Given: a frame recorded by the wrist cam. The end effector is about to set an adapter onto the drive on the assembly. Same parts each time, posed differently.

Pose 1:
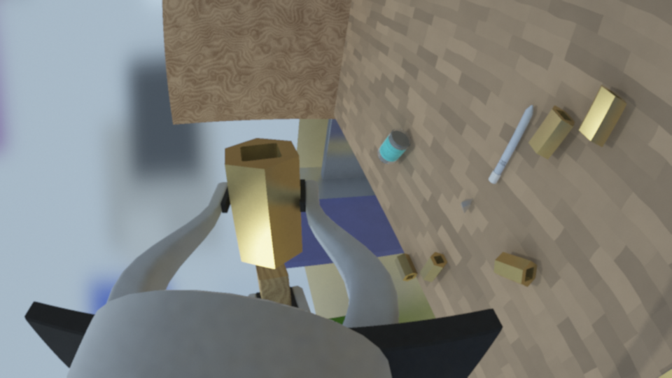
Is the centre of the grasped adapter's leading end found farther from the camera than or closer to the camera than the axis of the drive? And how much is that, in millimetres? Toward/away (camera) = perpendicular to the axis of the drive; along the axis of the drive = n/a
3 mm closer
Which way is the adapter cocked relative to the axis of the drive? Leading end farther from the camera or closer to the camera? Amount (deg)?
10° farther
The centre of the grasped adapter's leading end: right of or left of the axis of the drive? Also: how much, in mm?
0 mm
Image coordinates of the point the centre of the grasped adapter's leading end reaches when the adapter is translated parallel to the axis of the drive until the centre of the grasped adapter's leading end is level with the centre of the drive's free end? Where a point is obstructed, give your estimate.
(273, 274)
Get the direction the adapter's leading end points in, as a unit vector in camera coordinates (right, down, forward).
[-0.03, 0.87, 0.50]

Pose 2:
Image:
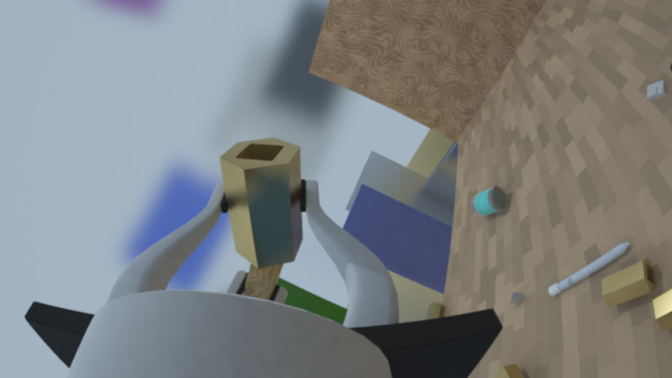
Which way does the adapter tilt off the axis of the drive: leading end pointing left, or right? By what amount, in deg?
18° right
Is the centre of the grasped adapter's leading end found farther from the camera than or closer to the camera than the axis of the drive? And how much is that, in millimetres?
6 mm closer
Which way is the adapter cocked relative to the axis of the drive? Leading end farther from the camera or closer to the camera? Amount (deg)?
3° farther
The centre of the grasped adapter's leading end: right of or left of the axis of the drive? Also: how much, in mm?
1 mm left
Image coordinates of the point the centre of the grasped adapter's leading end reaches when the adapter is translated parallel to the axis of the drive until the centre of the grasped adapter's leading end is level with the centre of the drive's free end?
(262, 270)
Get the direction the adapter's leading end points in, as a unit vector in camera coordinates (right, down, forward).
[-0.03, 0.87, 0.50]

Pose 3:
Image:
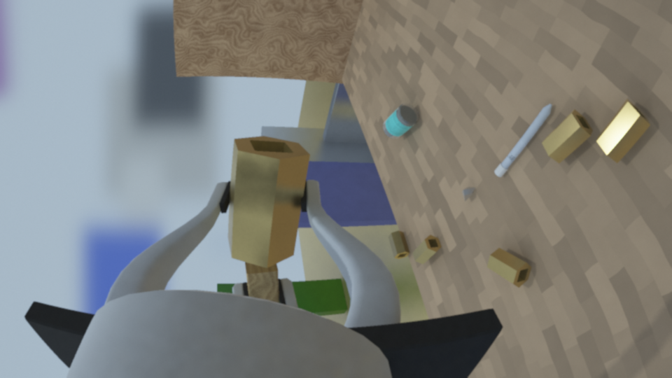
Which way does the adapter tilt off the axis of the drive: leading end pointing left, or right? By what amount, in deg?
7° left
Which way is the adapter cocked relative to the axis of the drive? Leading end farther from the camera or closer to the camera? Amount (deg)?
4° closer
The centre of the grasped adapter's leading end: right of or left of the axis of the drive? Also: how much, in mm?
0 mm
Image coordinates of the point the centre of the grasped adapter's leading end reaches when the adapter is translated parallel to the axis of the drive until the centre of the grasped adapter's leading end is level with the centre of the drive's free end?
(260, 262)
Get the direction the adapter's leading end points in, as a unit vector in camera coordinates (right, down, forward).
[-0.19, 0.91, 0.36]
